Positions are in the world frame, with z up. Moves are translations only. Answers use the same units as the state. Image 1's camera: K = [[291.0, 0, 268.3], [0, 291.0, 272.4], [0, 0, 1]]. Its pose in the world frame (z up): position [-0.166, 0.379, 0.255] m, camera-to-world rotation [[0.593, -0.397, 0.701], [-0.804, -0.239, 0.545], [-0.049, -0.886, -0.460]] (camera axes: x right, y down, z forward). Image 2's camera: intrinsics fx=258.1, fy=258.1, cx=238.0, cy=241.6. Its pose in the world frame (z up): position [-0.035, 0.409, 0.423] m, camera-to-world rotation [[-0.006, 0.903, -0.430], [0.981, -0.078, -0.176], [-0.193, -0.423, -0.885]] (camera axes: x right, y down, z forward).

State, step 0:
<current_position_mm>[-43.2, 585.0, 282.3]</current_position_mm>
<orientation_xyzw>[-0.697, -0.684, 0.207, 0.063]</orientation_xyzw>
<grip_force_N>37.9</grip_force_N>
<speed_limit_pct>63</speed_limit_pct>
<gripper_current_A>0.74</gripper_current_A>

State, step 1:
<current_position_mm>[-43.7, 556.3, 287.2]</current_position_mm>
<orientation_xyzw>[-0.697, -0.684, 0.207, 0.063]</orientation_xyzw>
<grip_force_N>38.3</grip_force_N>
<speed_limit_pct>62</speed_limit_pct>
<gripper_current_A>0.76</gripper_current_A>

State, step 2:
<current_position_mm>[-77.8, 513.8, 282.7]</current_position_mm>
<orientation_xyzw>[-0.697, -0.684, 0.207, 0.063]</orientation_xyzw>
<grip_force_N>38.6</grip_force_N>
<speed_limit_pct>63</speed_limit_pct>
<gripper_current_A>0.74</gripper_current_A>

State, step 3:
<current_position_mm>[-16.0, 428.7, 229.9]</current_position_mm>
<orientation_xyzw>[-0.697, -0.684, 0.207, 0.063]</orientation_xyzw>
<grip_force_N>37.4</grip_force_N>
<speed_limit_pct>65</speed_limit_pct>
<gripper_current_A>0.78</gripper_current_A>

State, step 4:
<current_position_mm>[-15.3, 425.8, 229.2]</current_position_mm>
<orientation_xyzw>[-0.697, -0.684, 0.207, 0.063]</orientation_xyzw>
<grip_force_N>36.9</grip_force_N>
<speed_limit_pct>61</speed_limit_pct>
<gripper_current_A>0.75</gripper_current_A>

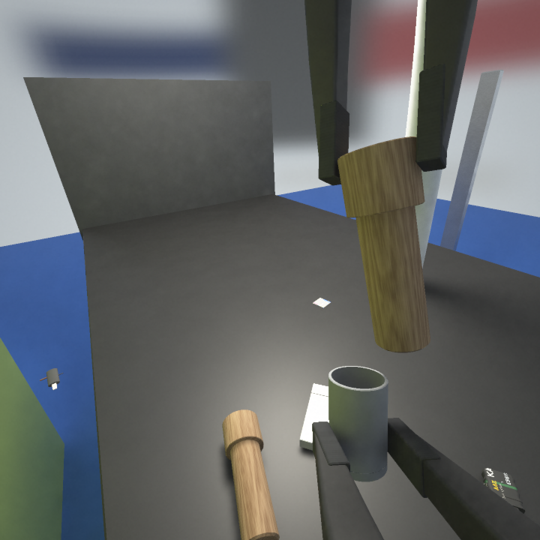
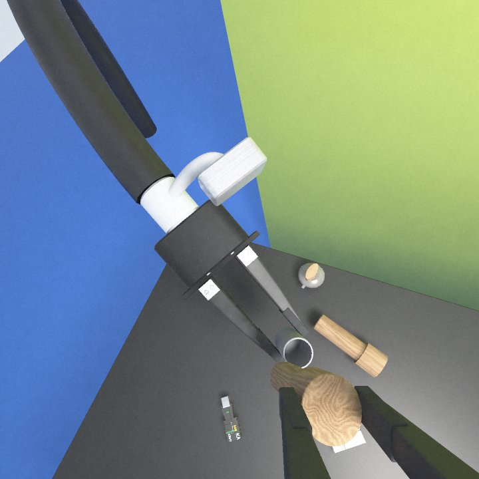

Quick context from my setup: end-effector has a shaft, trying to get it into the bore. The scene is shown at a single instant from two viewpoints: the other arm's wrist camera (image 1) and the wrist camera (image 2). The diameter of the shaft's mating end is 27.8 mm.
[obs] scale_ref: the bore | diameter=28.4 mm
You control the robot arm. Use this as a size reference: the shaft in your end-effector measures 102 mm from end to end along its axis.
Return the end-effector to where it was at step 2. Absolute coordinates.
[-77.8, 513.8, 282.7]
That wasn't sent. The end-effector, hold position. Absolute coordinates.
[-15.3, 425.8, 229.2]
